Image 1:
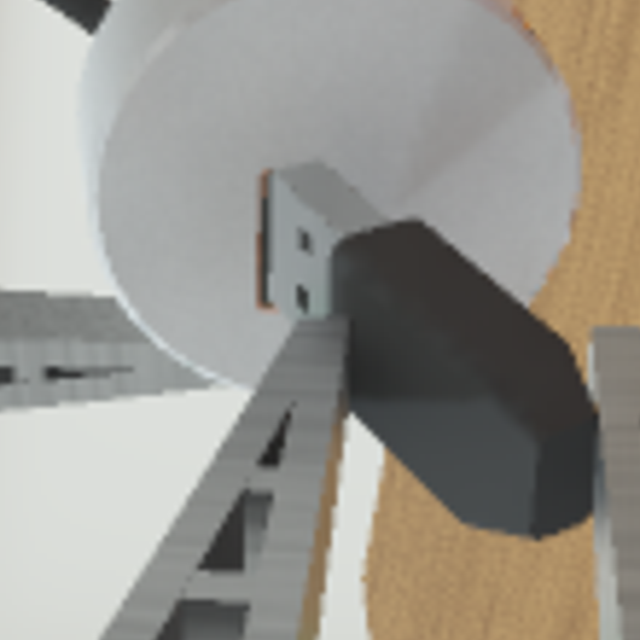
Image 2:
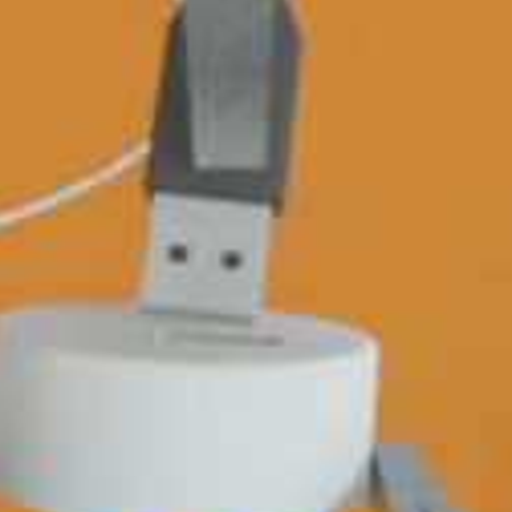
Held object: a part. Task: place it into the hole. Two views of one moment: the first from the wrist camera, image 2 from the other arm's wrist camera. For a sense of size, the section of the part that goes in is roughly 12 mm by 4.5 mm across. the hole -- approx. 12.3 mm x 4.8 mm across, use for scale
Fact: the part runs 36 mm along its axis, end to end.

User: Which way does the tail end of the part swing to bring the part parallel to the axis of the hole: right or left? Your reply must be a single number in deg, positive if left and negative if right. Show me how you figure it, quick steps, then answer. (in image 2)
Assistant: Tip at (197, 316)
10 mm back along its center line: (210, 222)
If it were straight, that would be at (203, 218)
The difference has a component of 7.5 px right
At about 10.04 px/mm, that's 7.5 / 10.04 = 0.7 mm
Its tail end leans asin(0.7 / 10) = 4° that way, so its tip points left
=> 4

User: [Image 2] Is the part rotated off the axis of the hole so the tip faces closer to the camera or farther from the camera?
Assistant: Closer

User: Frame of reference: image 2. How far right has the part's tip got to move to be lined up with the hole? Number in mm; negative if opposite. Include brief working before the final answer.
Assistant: Tip at (197, 316), hole at (217, 338)
Gap along the axis ≈ 2.2 mm
Pushed straight in, it lands at (196, 337)
Its miss has a component of 21.5 px left
Scale that way ≈ 10.15 px/mm
Offset = 21.5 / 10.15 = 2.1 mm
=> 2.1

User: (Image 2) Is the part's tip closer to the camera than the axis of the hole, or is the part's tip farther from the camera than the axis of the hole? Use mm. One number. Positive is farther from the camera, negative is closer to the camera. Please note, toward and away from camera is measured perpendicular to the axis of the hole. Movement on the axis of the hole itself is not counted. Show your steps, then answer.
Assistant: Image 2: tip at (197, 316), hole at (217, 338)
Image 1: tip at (294, 229), hole at (291, 239)
Let g be the gap along the axis, d the offset away from image 2's camera, and s the offset to the right in image 2
s ≈ -2.1 mm
In image 2 it looks 2.1 mm out along the axis: 0.99 g + 0.17 d = 2.1
In image 1 it looks 0.4 mm across the axis (right is positive): 0.97 d - 0.23 s = 0.4
Solving: g = 2.1 mm, d = -0.1 mm
=> -0.1
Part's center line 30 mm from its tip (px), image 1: (511, 431)
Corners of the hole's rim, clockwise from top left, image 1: (264, 171), (325, 170), (318, 305), (258, 306)
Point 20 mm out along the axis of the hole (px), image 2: (228, 142)
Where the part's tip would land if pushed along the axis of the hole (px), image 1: (290, 216)
